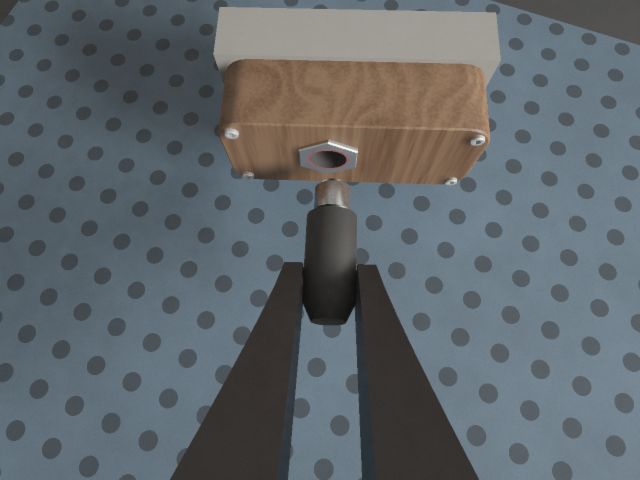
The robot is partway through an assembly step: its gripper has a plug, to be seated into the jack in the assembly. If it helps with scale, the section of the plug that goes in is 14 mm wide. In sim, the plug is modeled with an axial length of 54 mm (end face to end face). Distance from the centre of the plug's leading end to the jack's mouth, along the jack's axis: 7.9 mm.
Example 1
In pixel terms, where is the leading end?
x=333, y=184
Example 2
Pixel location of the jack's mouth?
x=328, y=159
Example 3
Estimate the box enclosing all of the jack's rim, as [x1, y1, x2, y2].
[309, 150, 346, 168]
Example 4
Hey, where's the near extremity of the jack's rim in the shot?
x=328, y=150
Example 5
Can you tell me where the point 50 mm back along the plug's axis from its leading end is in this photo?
x=328, y=311
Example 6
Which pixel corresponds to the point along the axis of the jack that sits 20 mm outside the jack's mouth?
x=326, y=208
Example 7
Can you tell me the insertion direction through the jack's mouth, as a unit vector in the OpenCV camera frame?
[0.04, -0.96, 0.29]
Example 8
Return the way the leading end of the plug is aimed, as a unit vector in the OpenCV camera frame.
[0.04, -0.92, 0.38]
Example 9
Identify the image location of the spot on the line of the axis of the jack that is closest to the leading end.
x=327, y=178
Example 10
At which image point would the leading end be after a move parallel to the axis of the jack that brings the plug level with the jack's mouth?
x=333, y=166
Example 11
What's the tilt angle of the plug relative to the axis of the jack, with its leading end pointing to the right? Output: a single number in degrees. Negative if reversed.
0
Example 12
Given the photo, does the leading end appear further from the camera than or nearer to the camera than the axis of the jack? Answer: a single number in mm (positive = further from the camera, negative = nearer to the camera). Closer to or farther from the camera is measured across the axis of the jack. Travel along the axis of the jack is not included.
5.3
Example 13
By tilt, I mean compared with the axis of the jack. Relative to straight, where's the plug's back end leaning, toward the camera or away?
It's leaning toward the camera.
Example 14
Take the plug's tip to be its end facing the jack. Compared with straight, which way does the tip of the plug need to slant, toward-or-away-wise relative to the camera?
Toward the camera
